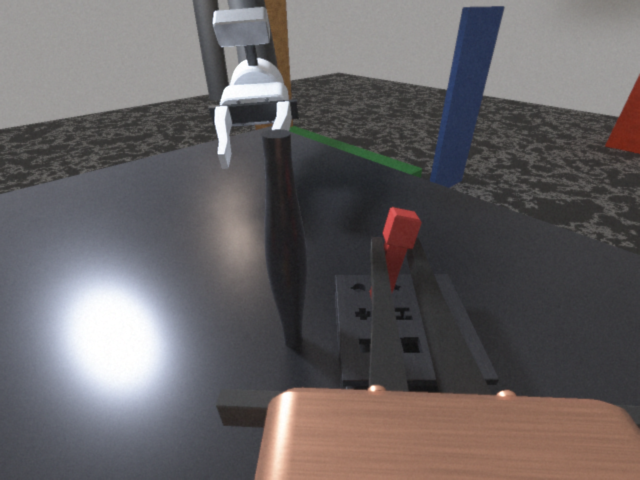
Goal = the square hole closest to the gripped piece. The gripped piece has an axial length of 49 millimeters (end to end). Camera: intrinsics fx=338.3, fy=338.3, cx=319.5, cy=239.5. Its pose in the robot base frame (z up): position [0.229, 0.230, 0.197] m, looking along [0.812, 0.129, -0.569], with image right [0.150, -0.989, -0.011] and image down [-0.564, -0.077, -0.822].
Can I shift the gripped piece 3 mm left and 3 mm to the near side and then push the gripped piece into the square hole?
No. That move goes the wrong way. Swing the gripped piece's upper end 9° left and 13° to the near side, pivoting on its tip. Turn it 3° counterclockwise, as seen from its upper end. Move the gripped piece 3 mm left and 3 mm to the far side. Then guide it straight in.
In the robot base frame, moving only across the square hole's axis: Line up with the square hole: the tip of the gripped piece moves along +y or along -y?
+y
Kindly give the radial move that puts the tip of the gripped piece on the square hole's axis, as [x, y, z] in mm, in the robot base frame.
[3.6, 2.8, 0.0]
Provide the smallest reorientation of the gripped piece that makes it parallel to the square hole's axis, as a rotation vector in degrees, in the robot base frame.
[-10, -12, 0]
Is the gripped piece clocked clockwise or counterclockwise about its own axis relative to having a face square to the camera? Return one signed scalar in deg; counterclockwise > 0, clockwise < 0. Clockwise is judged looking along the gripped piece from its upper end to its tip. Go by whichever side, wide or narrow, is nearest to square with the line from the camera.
+17
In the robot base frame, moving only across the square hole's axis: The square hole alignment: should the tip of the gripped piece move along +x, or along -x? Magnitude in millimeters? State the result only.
4 mm +x
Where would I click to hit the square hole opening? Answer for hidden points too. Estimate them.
(367, 345)
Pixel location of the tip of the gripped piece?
(378, 298)
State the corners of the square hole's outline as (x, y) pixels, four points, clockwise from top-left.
(358, 338), (375, 338), (377, 352), (360, 352)
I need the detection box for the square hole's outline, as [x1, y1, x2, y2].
[358, 338, 377, 352]
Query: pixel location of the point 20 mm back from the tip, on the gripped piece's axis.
(388, 266)
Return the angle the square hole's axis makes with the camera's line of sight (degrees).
39
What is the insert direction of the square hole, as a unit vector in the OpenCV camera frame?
[0.01, 0.82, 0.57]
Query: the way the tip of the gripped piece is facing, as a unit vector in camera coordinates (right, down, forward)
[-0.19, 0.89, 0.41]
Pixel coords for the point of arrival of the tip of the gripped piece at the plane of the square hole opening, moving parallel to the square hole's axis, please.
(372, 350)
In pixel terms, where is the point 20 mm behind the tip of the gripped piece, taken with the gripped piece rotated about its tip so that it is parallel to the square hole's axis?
(382, 270)
